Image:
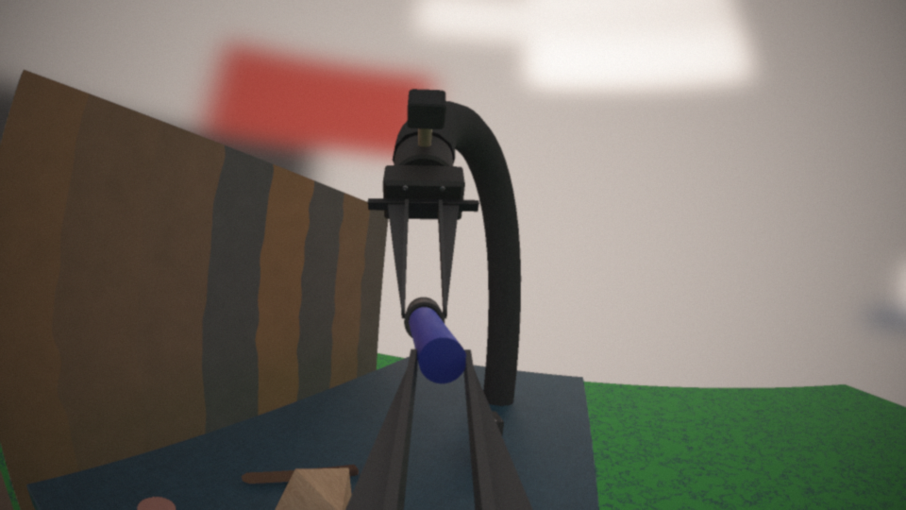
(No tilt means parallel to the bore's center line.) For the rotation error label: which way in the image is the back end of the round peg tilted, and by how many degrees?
Right, 3°
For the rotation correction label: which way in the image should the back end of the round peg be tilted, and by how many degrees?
Left, 3°
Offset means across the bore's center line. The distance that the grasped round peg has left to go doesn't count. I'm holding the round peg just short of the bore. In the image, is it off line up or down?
up
